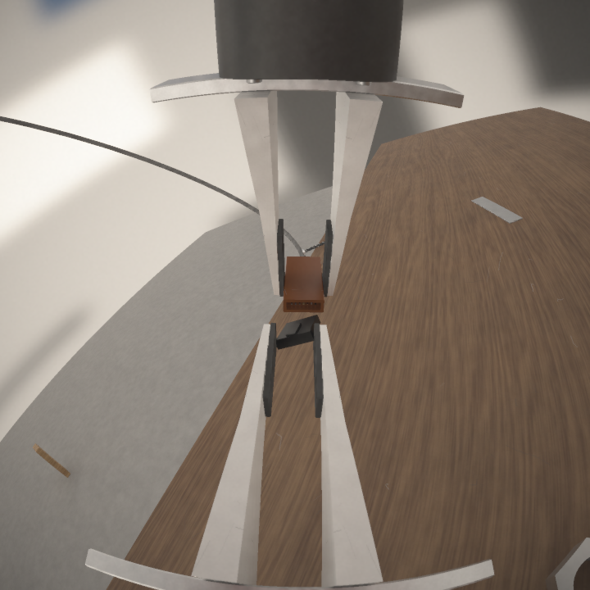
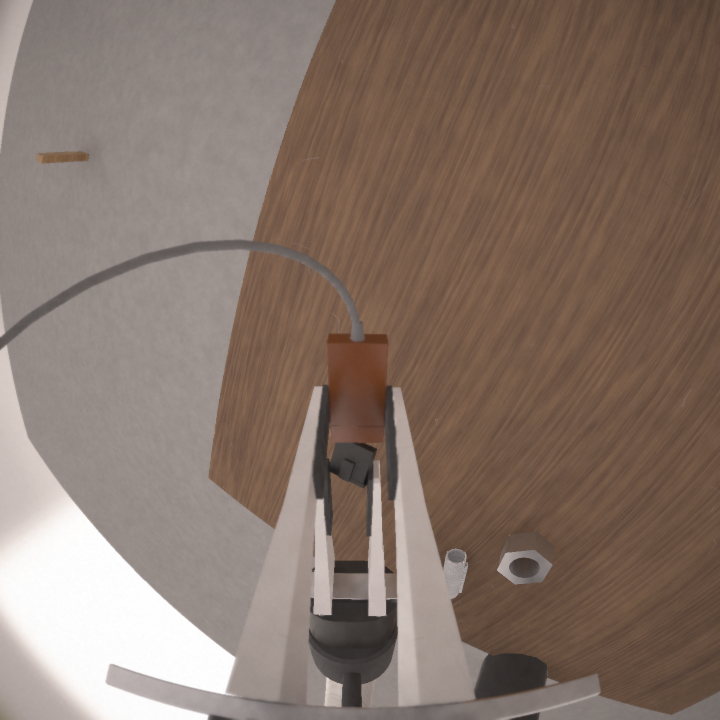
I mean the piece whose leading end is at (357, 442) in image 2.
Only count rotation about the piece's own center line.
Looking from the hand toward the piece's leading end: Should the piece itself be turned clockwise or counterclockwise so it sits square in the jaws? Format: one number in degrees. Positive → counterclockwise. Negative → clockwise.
-25
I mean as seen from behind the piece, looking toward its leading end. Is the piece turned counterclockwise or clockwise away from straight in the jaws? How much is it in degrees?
counterclockwise, 25 deg
